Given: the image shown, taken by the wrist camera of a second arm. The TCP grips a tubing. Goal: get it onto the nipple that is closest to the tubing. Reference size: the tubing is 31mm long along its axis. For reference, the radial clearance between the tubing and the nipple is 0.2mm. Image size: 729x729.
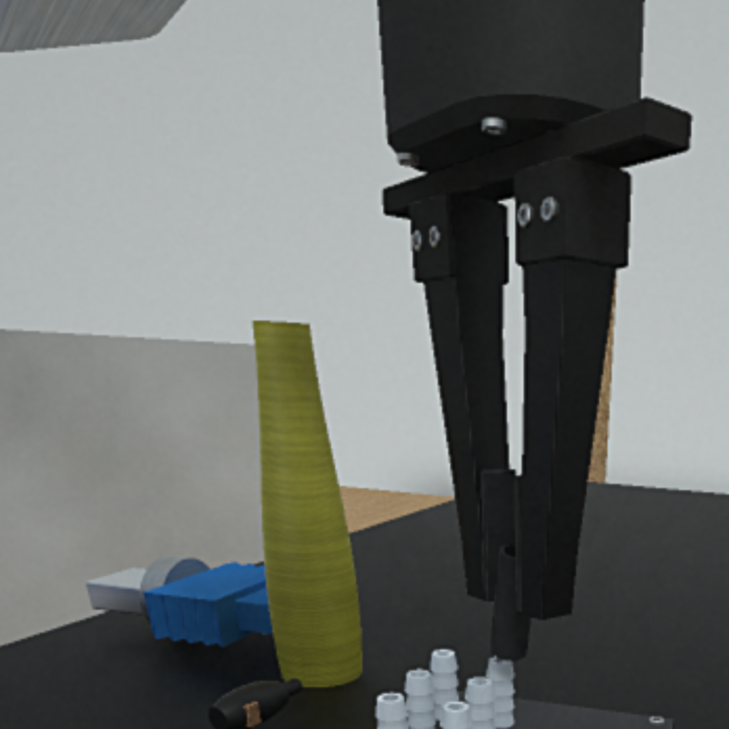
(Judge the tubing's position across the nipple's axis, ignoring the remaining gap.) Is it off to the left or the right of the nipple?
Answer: right
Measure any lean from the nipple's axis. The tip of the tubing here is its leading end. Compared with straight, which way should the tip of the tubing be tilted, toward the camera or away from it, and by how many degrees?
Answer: Toward the camera, 10°
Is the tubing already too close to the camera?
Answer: Yes
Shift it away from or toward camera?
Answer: Away
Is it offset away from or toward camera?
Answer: Toward
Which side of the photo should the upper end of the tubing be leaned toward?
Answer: The left.
